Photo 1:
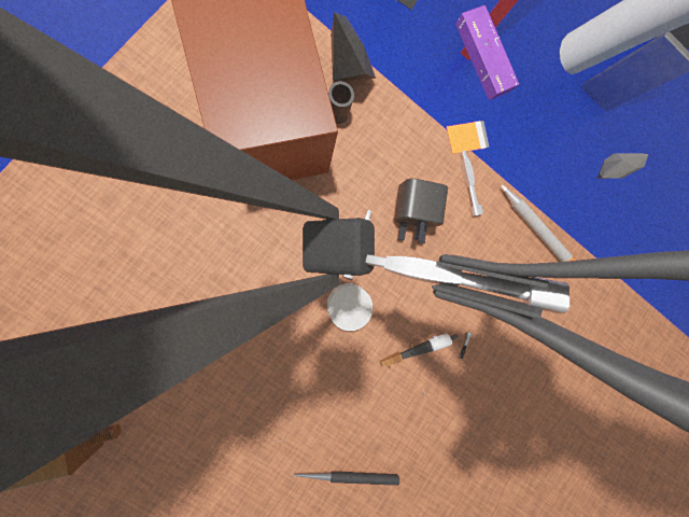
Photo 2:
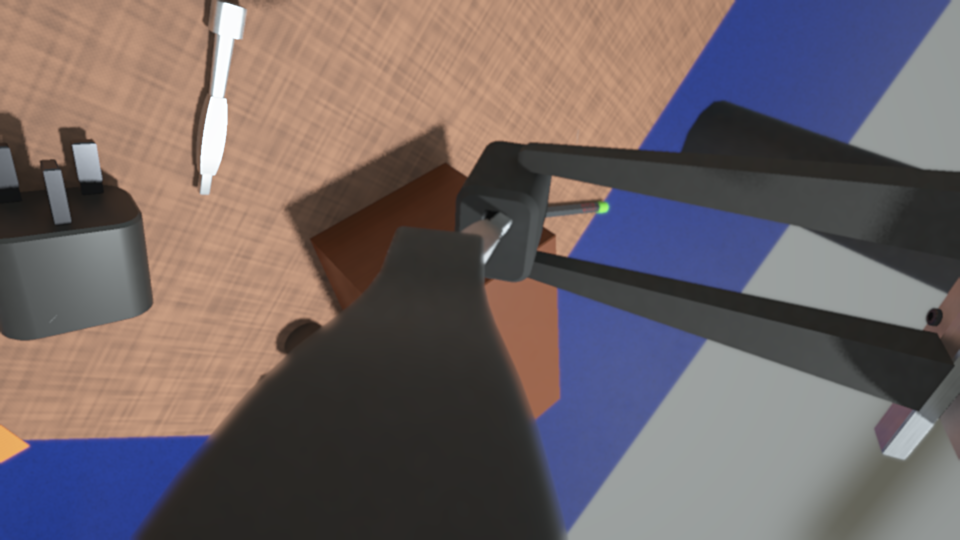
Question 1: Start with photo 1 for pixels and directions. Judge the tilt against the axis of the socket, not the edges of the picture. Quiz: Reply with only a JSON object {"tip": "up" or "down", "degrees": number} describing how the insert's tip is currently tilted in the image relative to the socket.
{"tip": "up", "degrees": 9}
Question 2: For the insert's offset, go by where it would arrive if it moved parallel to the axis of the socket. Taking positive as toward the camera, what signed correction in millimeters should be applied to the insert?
-2.8 mm
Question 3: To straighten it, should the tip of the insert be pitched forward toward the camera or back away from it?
The tip should be pitched back away from the camera.
